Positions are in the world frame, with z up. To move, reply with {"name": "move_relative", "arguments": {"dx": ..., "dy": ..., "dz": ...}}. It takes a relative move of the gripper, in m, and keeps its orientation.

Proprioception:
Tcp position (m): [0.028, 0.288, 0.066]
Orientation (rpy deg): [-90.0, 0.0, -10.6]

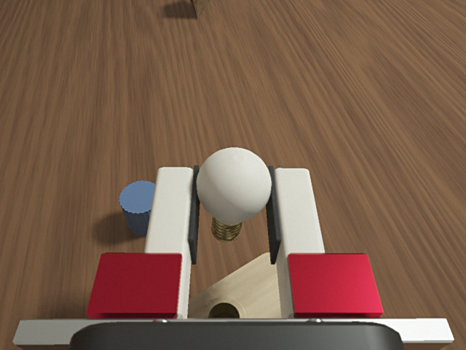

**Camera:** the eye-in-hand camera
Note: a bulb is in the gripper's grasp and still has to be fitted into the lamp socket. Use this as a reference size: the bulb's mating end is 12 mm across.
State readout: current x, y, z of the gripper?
[0.028, 0.288, 0.066]

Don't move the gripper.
{"name": "move_relative", "arguments": {"dx": 0.000, "dy": 0.000, "dz": 0.000}}
